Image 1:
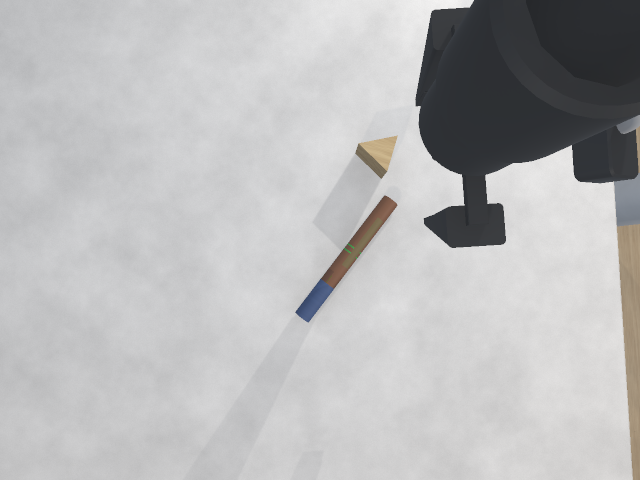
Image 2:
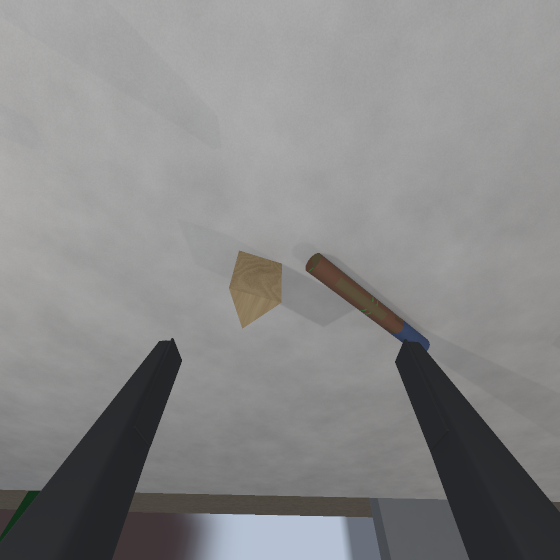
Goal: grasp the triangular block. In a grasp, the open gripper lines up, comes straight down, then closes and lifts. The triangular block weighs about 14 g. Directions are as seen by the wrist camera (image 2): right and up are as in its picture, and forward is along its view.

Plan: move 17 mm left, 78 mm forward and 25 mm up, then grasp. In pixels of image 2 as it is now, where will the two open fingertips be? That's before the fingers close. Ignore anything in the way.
(197, 284) and (323, 284)

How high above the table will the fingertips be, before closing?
22 mm

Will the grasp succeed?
Yes
